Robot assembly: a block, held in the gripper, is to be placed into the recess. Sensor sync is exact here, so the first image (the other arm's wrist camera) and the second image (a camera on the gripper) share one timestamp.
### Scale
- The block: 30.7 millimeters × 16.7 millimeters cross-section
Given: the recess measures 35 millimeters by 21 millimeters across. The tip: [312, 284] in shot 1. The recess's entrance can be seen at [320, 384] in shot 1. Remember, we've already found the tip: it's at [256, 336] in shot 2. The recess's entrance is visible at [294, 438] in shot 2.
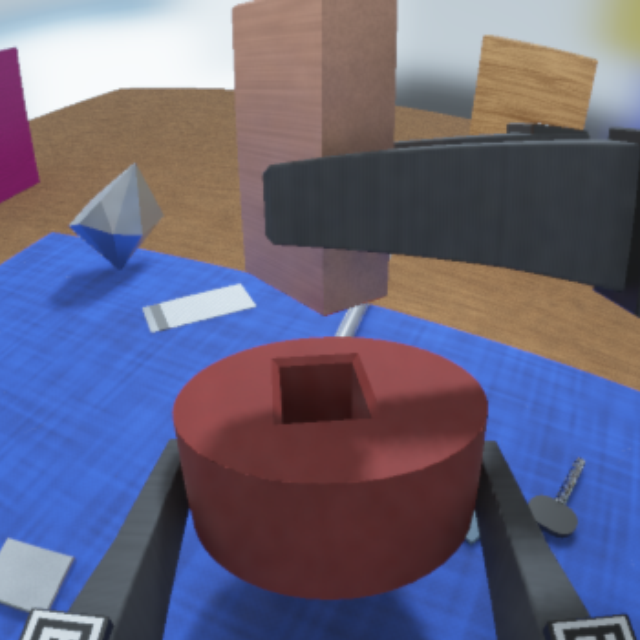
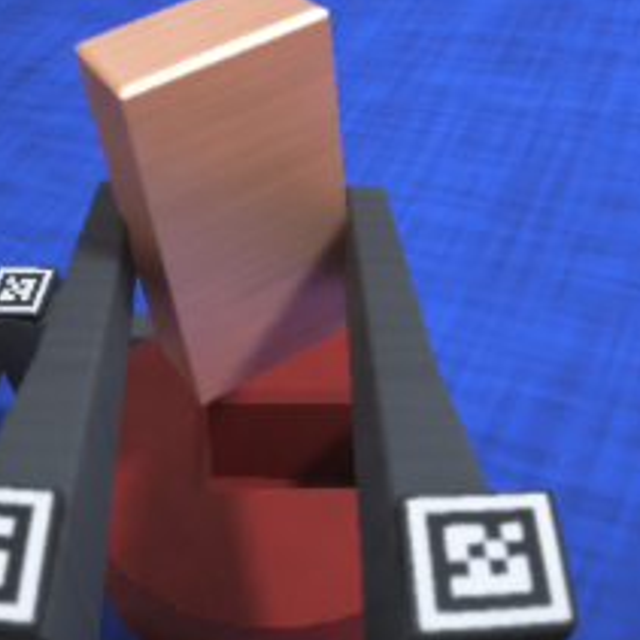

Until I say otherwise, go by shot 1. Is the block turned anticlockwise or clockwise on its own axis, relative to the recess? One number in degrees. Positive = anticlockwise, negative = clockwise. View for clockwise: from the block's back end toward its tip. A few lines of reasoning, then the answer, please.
Across its tip, its midline runs from [283, 293] to [339, 276]
Matched to the recess, that would run from [278, 286] to [346, 283]
So it's rolled about 31° anticlockwise
Final answer: 31
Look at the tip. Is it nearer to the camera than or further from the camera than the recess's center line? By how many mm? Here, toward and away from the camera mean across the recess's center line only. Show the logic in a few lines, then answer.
Shot 1: tip at [312, 284], recess at [320, 384]
Shot 2: tip at [256, 336], recess at [294, 438]
Let g be the gap along the axis, d the offset away from shot 1's camera, and s the offset to the right in shot 1
s ≈ -1.2 mm
In shot 1 it looks 22.2 mm out along the axis: 0.9 g + 0.43 d = 22.2
In shot 2 it looks -7.9 mm across the axis (right is positive): 1.0 d + 0.01 s = -7.9
Solving: g = 28.4 mm, d = -7.9 mm
Final answer: nearer, 7.9 mm
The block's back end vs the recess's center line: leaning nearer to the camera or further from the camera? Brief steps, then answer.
If it were straight, the block would be seen about 75° from end-on
It's seen about 67° from end-on
Its back end leans 75 - 67 = 8° nearer to the camera, so its tip points further from the camera
Final answer: nearer
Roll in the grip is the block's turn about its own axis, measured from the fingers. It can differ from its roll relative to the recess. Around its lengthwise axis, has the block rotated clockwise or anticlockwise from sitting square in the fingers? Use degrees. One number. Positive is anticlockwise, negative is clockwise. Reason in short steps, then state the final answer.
Across its tip, its midline runs from [283, 293] to [339, 276]
Square in the fingers, that would run from [278, 286] to [346, 283]
So it's rolled about 31° anticlockwise
Final answer: 31
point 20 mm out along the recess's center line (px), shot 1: [318, 309]
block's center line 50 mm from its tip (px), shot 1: [309, 55]
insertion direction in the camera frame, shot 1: [0.02, 0.86, 0.51]
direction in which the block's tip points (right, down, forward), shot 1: [0.00, 0.78, 0.62]
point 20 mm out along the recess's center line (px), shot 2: [299, 374]
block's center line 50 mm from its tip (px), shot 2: [212, 99]
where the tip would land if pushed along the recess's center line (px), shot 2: [255, 431]
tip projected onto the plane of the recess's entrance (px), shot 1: [316, 398]
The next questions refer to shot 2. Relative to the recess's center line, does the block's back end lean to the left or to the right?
left
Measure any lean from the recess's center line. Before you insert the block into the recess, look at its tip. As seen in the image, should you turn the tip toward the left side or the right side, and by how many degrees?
The left side, 8 degrees
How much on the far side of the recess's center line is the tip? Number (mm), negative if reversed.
1.4
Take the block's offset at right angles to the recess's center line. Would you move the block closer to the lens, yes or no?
Yes
